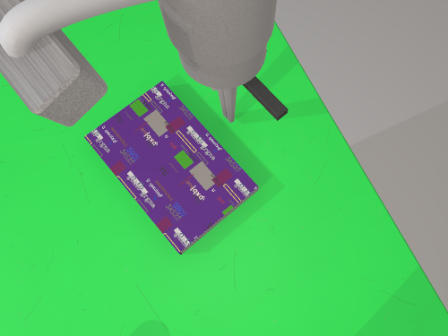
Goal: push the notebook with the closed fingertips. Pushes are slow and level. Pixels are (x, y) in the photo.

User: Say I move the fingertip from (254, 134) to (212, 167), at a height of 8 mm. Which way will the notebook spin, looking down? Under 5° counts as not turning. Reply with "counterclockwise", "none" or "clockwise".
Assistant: clockwise
